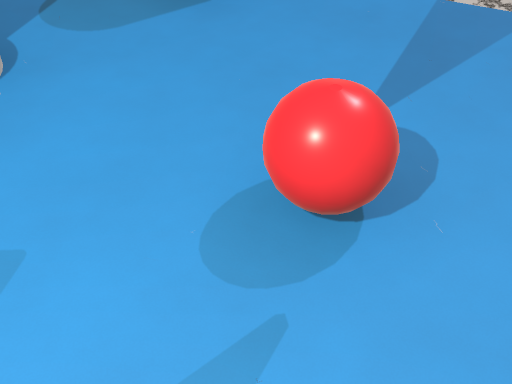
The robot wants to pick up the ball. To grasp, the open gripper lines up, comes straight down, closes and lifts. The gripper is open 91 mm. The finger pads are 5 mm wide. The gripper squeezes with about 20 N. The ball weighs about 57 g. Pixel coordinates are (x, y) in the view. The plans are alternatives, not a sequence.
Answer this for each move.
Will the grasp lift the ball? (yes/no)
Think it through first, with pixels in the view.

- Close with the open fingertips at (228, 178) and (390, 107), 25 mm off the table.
Way in: clear.
The fingers overlap it by 31 mm from their tips.
Width at the pads: 53 mm
Once gripped, the pads press on it about 20° from head-on.
Weight: about 57 g
Center of mass: (329, 146), 11 mm horizontally from the middle of where it's gripped
The pads can hold that.
Answer: yes

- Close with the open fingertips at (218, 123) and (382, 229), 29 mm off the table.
Way in: clear.
The fingers overlap it by 17 mm from their tips.
They meet a corner or a slope.
That's too steep for friction to hold.
Answer: no
